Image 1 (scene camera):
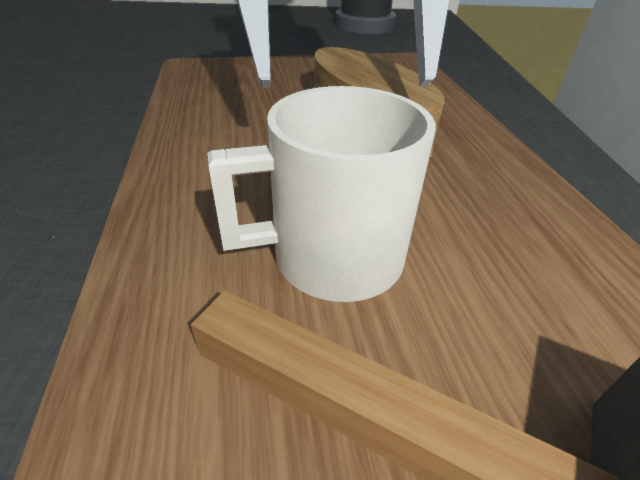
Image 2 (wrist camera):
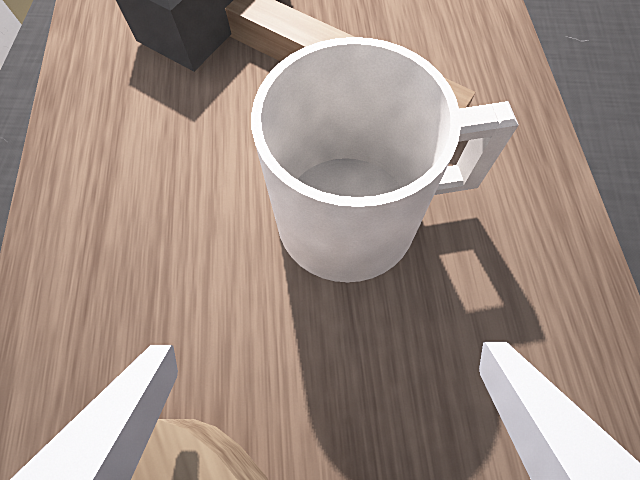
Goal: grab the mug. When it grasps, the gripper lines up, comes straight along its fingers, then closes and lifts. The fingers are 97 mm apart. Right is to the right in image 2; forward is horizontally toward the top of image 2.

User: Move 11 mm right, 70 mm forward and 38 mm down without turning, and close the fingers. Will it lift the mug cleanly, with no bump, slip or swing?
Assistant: Yes.
